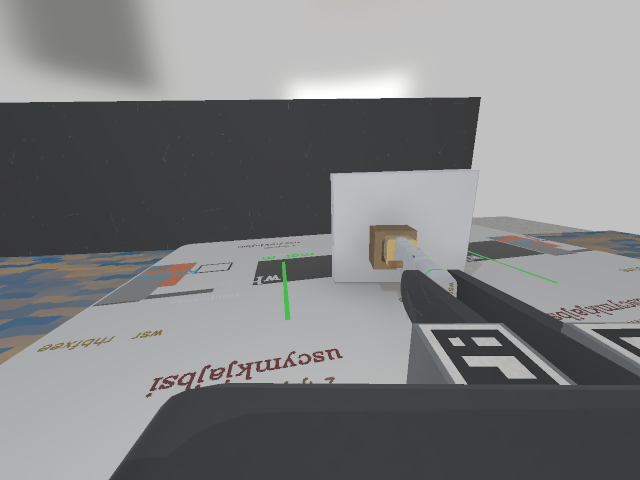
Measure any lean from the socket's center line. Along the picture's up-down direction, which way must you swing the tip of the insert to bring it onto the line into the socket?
Upward
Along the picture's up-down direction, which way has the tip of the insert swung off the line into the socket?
Downward
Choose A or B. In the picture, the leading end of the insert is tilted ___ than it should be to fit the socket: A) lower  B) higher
A
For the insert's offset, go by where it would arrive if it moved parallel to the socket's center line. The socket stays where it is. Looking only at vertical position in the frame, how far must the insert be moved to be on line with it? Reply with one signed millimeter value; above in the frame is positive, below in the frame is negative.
-3 mm
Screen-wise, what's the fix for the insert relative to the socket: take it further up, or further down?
Take it further down on the screen.
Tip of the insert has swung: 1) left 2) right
2
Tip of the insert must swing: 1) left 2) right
1
